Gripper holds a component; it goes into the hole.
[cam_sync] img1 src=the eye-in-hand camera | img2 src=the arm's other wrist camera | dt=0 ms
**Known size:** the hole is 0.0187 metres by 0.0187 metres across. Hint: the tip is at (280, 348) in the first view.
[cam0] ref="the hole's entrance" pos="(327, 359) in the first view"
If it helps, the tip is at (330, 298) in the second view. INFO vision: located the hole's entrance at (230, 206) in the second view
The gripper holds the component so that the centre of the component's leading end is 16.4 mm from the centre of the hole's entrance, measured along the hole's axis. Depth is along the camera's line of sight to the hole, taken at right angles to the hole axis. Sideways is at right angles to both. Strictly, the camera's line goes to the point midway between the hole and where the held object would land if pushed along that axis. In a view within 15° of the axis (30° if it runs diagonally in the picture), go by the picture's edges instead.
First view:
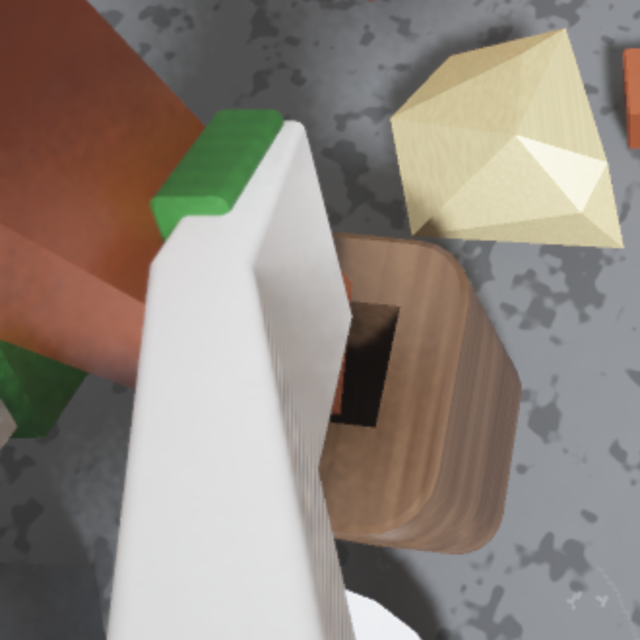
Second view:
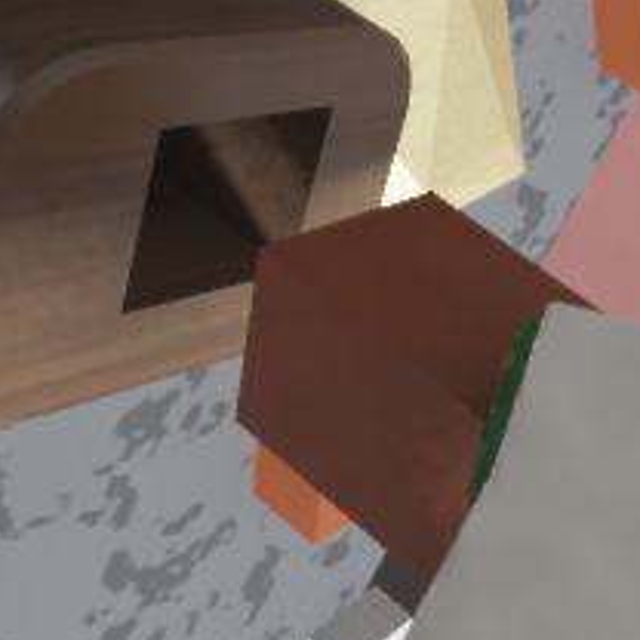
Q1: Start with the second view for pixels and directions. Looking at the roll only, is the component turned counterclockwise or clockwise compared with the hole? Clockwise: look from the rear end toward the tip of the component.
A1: Counterclockwise
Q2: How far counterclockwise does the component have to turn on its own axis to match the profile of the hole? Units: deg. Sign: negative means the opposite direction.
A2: -7
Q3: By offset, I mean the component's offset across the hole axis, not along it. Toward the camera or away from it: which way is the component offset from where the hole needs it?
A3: Toward
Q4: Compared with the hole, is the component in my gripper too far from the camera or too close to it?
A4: It's too close to the camera.
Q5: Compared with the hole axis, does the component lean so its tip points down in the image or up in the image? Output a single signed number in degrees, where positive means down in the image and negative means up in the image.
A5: -1
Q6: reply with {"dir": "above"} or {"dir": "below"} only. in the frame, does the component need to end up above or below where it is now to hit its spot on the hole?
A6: {"dir": "above"}
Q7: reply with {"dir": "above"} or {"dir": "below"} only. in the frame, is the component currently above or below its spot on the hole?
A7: {"dir": "below"}
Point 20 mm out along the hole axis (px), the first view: (279, 322)
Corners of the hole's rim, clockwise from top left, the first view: (281, 294), (400, 306), (375, 427), (251, 414)
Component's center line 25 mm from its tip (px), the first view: (198, 294)
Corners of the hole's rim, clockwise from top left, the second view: (160, 128), (333, 105), (290, 271), (120, 315)
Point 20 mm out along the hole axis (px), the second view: (380, 316)
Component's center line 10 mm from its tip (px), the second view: (409, 359)
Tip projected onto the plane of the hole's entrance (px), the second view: (207, 207)
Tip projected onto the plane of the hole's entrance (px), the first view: (320, 375)
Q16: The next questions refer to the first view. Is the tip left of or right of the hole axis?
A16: Left
